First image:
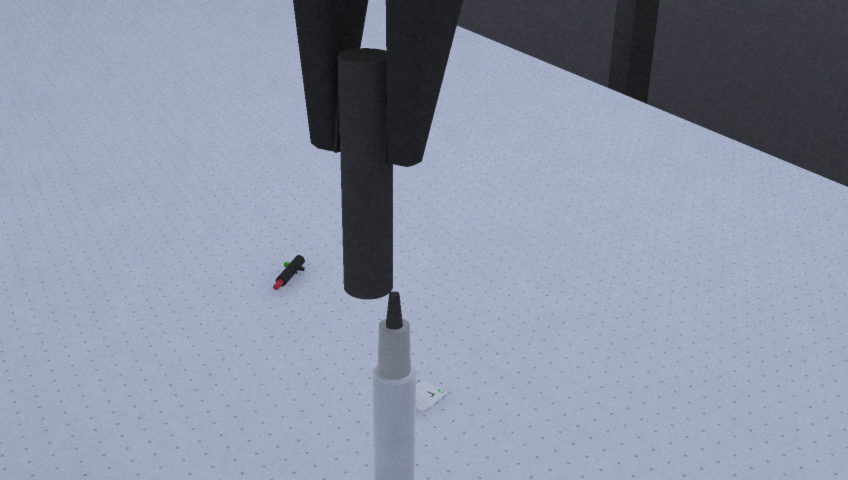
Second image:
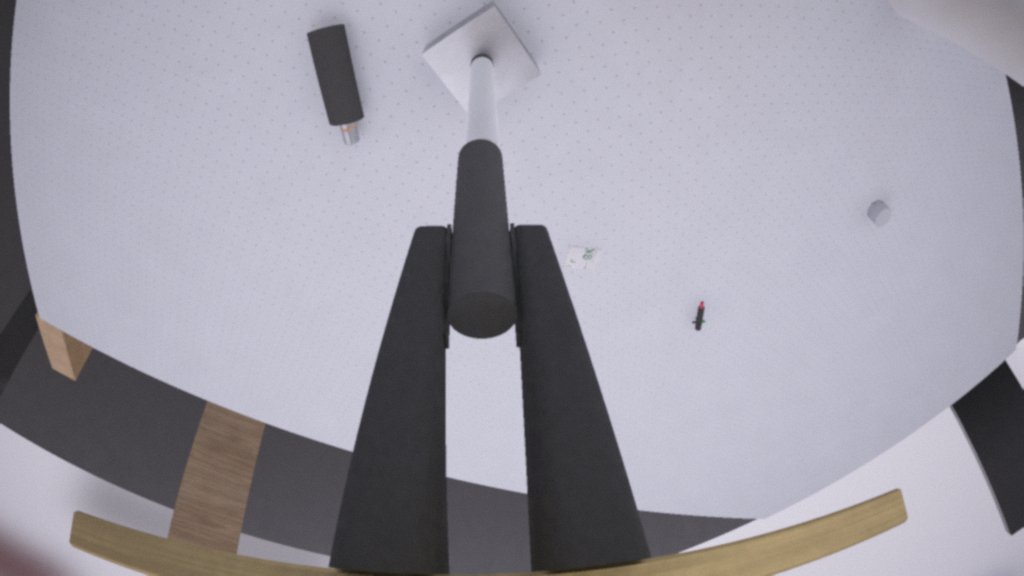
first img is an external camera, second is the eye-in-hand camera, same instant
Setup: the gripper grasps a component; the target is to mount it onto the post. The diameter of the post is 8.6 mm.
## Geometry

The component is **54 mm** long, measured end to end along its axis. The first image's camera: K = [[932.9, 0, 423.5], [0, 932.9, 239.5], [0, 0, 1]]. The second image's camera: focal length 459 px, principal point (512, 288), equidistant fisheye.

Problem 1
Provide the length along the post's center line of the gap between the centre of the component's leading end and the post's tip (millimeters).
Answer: 8 mm

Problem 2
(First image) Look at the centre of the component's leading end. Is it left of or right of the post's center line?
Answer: left

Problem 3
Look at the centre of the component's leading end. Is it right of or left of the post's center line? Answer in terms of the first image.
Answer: left

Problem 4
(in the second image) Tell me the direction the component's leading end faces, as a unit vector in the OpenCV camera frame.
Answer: [-0.06, -0.69, 0.72]

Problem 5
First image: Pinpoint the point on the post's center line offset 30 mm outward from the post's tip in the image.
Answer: (394, 180)

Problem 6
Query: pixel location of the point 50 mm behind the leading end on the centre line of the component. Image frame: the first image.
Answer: (365, 75)

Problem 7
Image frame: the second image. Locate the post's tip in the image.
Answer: (483, 186)

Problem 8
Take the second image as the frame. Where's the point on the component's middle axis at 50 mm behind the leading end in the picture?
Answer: (481, 298)

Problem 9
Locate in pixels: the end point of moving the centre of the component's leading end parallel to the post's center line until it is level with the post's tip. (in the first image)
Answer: (368, 318)

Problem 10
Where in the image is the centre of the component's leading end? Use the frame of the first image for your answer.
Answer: (368, 288)

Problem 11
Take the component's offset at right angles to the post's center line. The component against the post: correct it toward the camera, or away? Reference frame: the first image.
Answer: away

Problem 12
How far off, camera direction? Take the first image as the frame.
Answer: 12 mm too close to the camera.

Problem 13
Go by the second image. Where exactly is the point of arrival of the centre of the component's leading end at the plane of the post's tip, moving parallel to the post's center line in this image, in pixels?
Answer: (480, 144)

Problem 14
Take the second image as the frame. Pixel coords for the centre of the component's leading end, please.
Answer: (480, 158)

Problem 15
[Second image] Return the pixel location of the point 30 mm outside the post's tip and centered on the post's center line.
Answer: (484, 253)

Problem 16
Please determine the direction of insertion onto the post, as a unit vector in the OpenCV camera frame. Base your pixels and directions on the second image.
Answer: [-0.06, -0.69, 0.72]

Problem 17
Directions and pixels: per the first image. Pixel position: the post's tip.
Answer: (394, 293)
